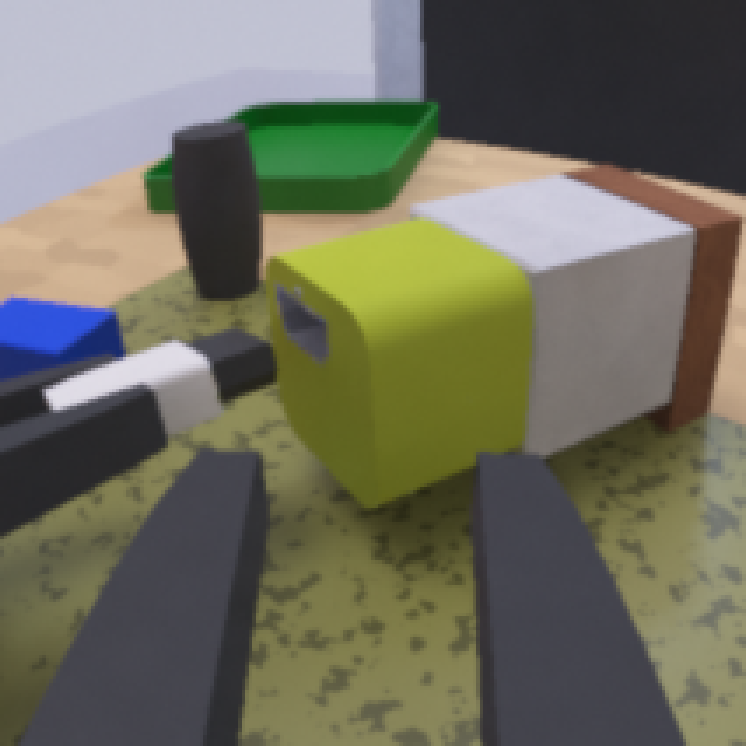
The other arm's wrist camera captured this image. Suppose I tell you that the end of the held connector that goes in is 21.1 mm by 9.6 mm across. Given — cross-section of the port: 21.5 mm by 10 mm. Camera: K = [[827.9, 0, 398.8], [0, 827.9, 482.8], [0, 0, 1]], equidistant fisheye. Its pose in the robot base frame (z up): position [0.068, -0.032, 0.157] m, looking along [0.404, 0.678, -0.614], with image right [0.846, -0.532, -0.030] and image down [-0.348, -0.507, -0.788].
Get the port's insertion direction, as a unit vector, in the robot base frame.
[1.00, 0.00, 0.00]

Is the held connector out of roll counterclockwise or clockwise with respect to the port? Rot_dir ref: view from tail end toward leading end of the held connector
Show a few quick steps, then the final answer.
Across its leading end, its midline runs from (252, 333) to (263, 376)
Matched to the port, that would run from (254, 334) to (261, 375)
So it's rolled about 14° counterclockwise
Answer: counterclockwise

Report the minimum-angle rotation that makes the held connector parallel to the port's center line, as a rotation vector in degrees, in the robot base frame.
[0, 1, 0]

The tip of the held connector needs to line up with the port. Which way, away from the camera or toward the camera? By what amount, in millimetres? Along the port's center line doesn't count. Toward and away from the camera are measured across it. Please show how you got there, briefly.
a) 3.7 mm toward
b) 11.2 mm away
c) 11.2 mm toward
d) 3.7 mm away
Leading end at (258, 355), port at (302, 326)
Gap along the axis ≈ 9.8 mm
Pushed straight in, it lands at (300, 341)
Its miss has a component of 6.3 px away from the camera
Scale that way ≈ 1.72 px/mm
Offset = 6.3 / 1.72 = 3.7 mm
Answer: a

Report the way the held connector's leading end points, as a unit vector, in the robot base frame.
[1.00, 0.00, 0.02]

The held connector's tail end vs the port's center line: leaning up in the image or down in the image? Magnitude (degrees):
1° down

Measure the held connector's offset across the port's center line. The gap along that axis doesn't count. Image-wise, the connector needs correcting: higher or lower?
Higher

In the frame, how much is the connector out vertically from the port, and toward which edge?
2.9 mm, toward the bottom edge

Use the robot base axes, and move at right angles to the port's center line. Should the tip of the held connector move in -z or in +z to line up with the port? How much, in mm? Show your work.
Move down in the image ≈ -2.9 mm, along [0.00, -0.49, -0.87]
Move away from the camera ≈ -3.7 mm, along [0.00, 0.87, -0.49]
z: -2.9 × -0.87 + -3.7 × -0.49 = 4.3 mm
Answer: 4.3 mm +z

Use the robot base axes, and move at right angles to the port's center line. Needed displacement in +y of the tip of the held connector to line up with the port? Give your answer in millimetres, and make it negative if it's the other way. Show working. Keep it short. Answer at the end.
Move down in the image ≈ -2.9 mm, along [0.00, -0.49, -0.87]
Move away from the camera ≈ -3.7 mm, along [0.00, 0.87, -0.49]
y: -2.9 × -0.49 + -3.7 × 0.87 = -1.8 mm
Answer: -1.8
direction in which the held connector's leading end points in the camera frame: [0.84, -0.37, 0.39]
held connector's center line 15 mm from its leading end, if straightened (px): (190, 377)
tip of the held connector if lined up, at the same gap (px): (259, 340)
